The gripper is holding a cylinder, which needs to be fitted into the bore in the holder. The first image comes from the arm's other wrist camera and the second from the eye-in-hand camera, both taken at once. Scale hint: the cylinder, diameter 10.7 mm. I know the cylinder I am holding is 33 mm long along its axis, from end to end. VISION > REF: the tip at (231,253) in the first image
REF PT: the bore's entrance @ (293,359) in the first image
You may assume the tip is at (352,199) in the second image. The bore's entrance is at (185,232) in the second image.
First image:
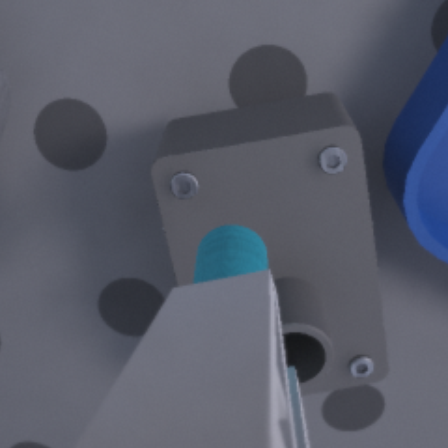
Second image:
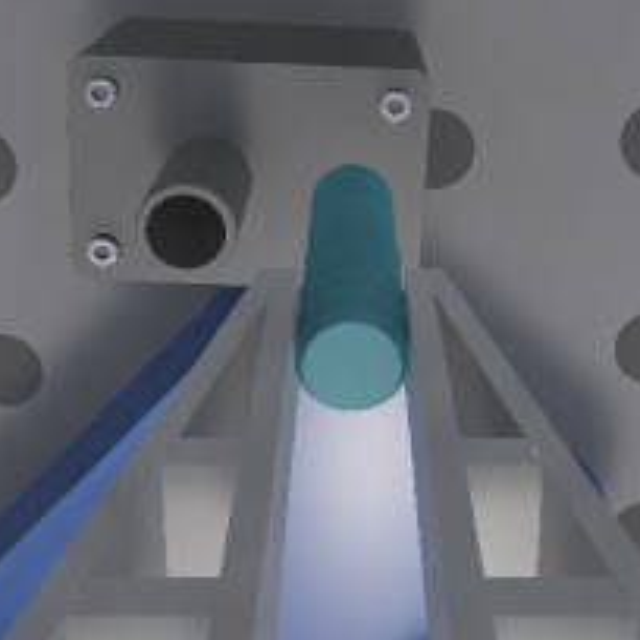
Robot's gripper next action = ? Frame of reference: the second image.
Move the cylinder 20.8 mm to the left and 10.0 mm further from the camera. Then push it straight in.

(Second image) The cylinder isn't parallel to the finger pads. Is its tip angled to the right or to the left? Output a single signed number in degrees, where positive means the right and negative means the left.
0
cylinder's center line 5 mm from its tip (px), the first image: (231,268)
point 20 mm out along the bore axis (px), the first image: (302,436)
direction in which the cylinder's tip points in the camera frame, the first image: [0.00, -0.19, 0.98]
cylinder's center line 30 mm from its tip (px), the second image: (352,343)
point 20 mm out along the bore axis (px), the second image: (148,322)
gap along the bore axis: 1.1 mm
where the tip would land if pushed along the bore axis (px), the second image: (352,196)
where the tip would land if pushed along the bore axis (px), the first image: (232,250)

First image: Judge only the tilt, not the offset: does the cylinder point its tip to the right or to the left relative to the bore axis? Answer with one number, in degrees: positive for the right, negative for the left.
0

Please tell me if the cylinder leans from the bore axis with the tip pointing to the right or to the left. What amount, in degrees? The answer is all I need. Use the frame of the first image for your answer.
0 degrees
